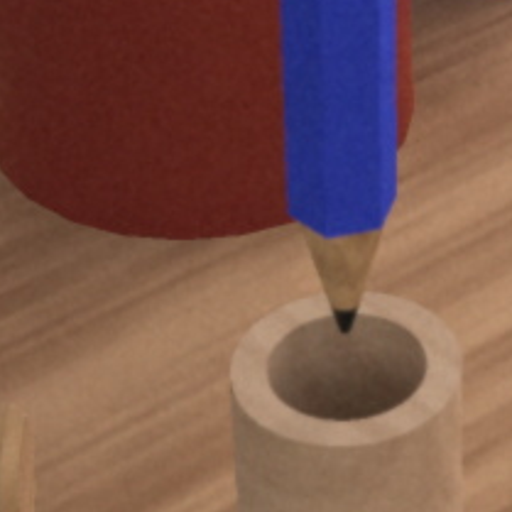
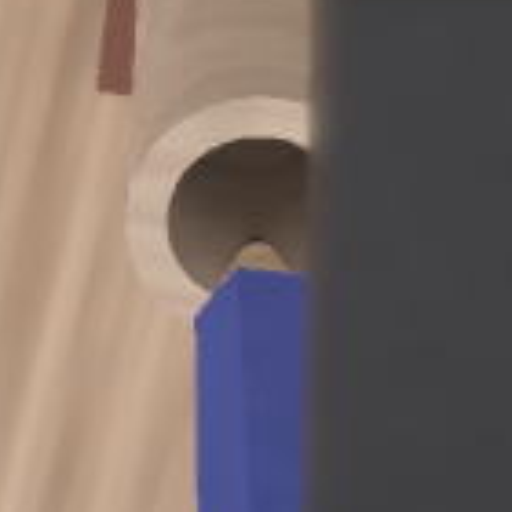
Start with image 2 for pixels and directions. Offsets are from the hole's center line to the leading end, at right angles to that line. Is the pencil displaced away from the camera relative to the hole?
No
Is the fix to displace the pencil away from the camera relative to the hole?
Yes
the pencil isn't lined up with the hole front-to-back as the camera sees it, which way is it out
forward, toward the camera
